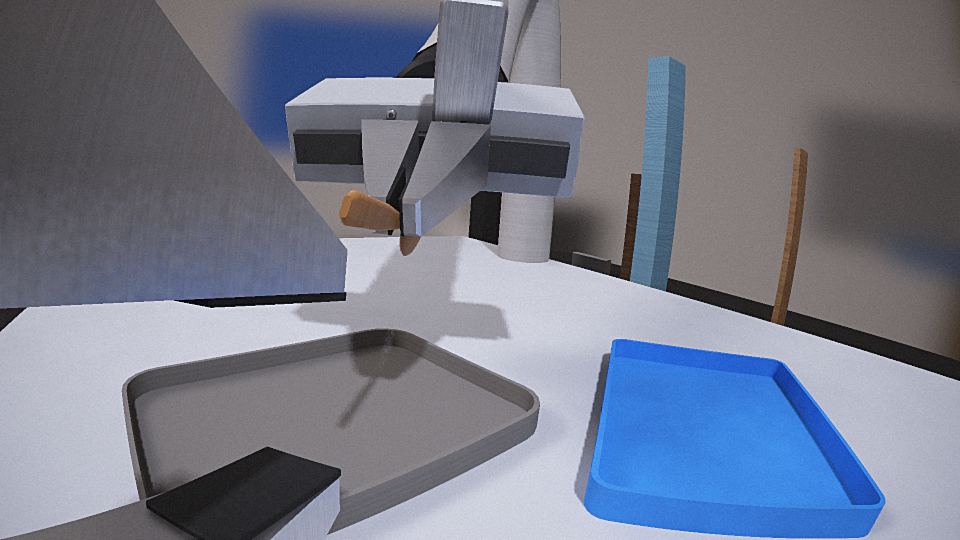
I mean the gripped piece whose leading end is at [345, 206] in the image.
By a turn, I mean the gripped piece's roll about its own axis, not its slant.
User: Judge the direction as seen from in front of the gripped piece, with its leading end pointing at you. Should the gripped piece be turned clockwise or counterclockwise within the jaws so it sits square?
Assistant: counterclockwise
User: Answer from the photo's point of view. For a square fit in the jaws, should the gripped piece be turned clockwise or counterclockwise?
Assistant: counterclockwise
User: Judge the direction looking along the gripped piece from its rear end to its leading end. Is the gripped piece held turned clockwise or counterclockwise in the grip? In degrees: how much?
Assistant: counterclockwise, 13°
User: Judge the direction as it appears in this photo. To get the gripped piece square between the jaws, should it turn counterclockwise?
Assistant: yes
